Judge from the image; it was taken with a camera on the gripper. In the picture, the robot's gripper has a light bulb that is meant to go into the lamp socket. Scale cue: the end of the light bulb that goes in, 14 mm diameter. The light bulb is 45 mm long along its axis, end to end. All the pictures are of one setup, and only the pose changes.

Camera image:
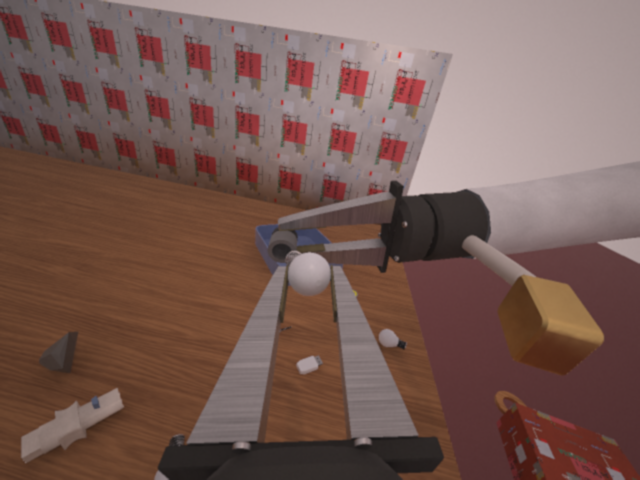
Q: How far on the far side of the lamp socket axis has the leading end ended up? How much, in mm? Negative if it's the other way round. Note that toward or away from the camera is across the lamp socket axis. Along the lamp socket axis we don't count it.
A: 1.1
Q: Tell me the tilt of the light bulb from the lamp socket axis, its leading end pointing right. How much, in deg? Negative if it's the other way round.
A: -21
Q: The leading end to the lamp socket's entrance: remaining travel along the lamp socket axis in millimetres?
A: 5.4 mm

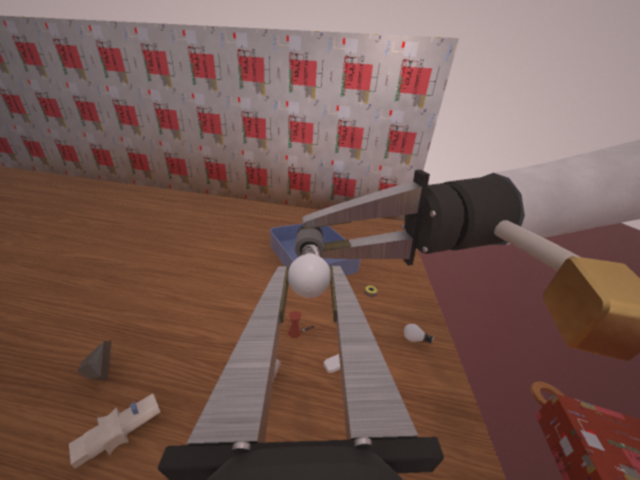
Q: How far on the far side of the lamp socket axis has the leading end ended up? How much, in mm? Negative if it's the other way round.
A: 1.3
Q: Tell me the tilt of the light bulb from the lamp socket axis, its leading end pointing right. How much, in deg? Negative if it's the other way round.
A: 1
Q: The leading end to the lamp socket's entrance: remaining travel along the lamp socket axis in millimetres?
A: 1.1 mm

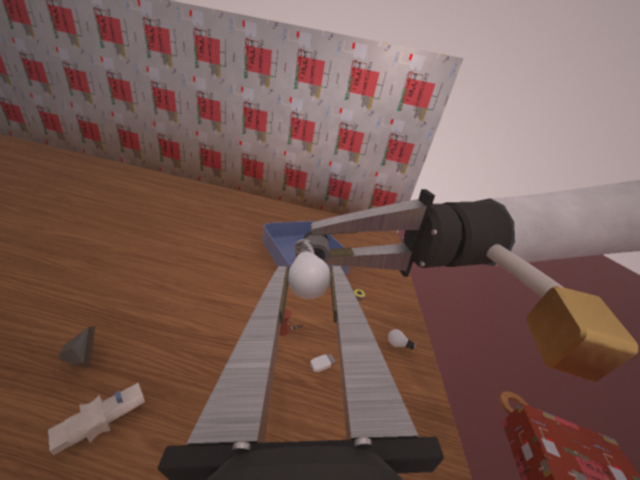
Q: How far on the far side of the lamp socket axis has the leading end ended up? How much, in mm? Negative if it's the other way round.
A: -12.6
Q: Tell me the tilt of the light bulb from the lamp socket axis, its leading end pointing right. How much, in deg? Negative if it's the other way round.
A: -10
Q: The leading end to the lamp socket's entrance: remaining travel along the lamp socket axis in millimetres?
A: 4.6 mm

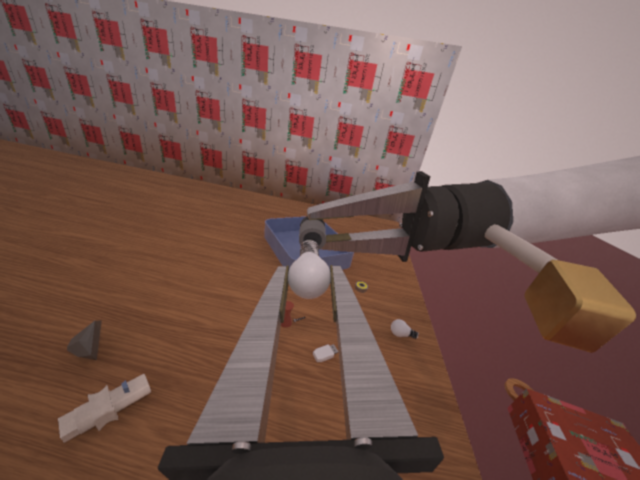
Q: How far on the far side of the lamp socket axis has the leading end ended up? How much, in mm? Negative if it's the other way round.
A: -1.6
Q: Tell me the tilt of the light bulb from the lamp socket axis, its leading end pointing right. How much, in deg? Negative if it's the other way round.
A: -1
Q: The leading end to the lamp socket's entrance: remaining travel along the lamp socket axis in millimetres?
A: 12.0 mm

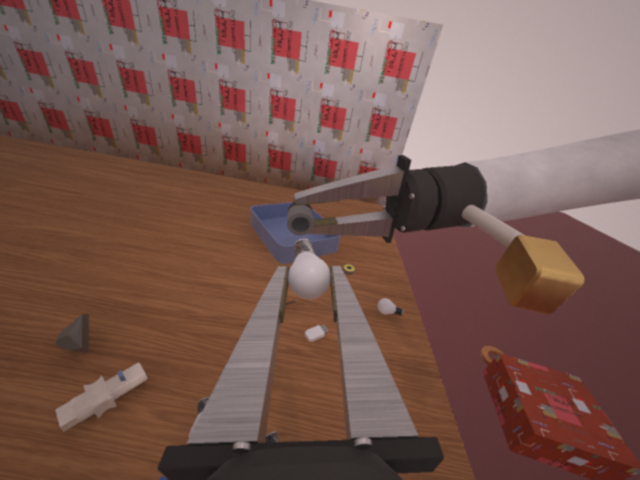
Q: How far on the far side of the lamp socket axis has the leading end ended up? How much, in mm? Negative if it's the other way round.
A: 1.3
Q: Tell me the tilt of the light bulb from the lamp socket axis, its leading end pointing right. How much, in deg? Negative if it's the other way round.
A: -6
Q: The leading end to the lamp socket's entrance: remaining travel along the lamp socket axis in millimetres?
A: 25.9 mm

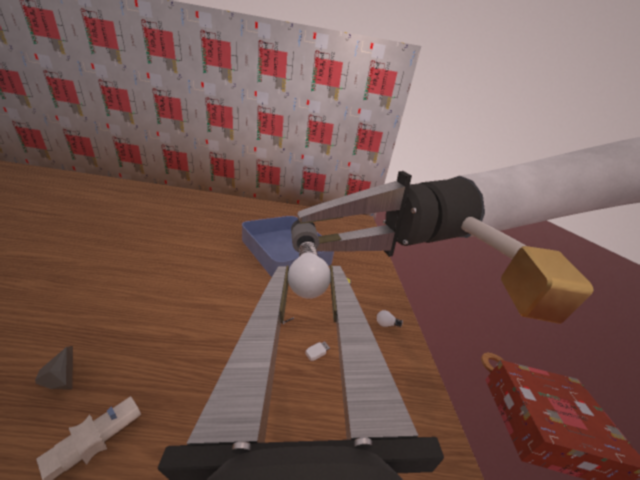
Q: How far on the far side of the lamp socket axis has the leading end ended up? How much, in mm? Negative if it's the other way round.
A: -4.0
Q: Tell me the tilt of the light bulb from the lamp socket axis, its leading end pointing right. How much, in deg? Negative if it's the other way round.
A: 4
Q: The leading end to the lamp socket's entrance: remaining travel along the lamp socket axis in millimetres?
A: 13.6 mm

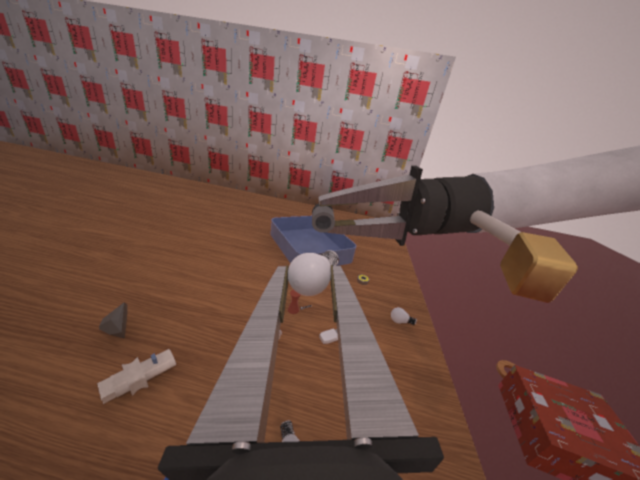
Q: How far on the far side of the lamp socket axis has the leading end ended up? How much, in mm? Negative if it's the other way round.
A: 2.4
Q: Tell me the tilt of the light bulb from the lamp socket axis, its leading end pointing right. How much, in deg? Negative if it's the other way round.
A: 30
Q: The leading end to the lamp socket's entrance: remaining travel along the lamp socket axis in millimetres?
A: 54.5 mm

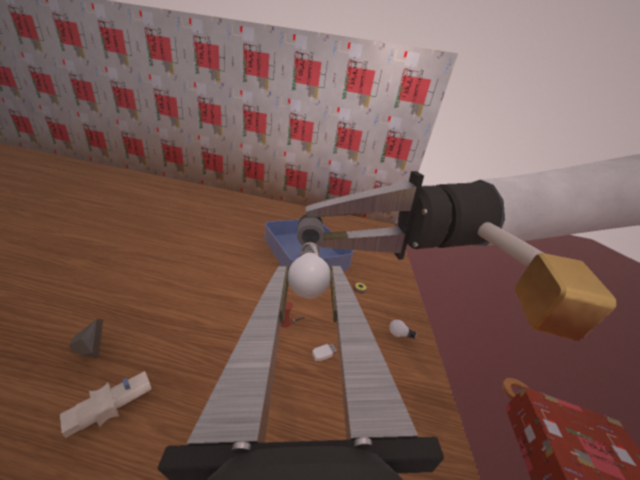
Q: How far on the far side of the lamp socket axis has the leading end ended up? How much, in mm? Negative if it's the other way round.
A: 0.0
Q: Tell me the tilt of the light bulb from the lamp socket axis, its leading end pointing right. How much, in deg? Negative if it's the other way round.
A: 0
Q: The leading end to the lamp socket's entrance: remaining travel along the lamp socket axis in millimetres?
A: 18.9 mm
